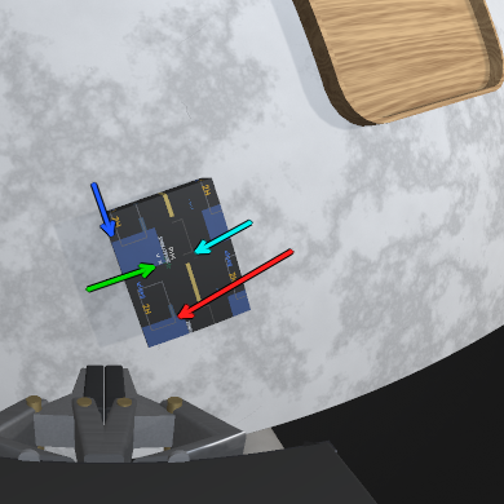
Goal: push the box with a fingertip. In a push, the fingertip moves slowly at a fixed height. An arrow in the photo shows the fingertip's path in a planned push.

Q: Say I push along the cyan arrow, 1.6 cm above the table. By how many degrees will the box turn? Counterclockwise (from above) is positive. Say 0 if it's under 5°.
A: 0
